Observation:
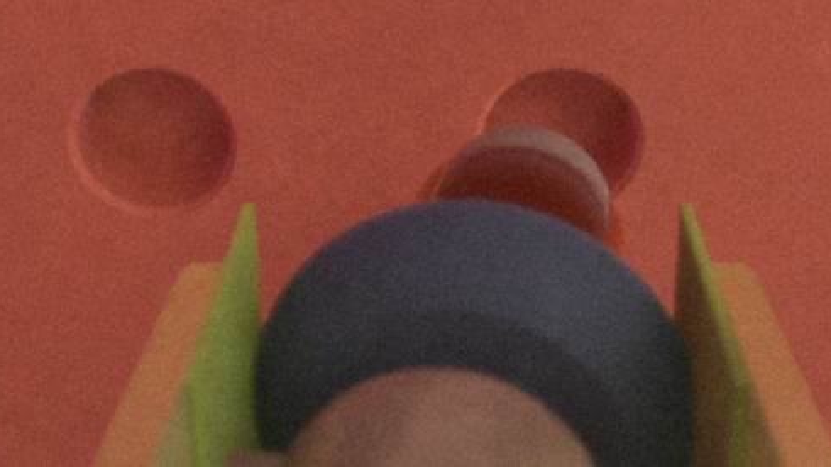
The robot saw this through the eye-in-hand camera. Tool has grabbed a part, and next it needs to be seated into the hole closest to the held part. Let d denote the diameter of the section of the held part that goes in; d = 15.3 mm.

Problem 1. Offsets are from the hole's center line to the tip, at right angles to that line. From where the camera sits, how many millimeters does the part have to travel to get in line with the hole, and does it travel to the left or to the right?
3.9 mm, to the right

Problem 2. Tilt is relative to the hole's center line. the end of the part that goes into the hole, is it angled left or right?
right

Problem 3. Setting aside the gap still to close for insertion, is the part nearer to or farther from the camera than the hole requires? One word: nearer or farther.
nearer

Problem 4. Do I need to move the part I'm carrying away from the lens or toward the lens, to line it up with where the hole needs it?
I need to move it away from the lens.

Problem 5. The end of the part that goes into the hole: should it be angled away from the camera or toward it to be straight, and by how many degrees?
Toward the camera, 2°

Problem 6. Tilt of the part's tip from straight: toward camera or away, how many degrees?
Away, 2°
